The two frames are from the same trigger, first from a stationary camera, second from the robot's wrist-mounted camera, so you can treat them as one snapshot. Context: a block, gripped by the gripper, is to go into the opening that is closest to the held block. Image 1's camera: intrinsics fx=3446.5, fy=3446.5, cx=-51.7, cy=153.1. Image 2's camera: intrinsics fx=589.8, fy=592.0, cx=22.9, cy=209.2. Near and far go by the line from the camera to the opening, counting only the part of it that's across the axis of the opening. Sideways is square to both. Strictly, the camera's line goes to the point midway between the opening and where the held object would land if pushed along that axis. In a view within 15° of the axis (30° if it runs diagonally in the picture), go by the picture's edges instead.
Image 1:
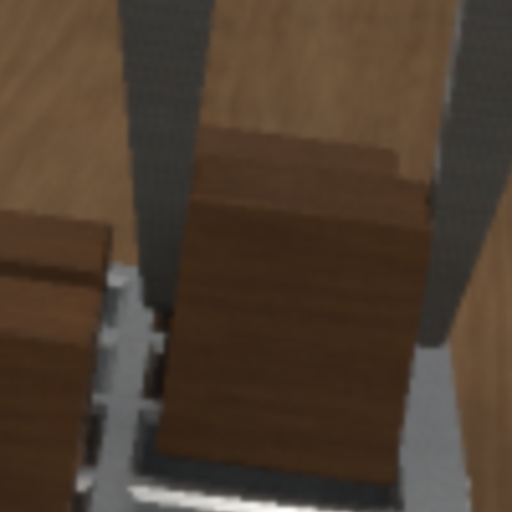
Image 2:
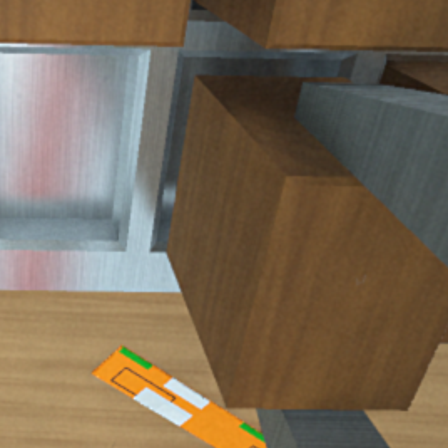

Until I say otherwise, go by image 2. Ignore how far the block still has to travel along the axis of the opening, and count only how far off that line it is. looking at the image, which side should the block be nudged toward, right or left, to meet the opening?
right
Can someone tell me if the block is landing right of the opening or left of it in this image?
It's landing left of it.
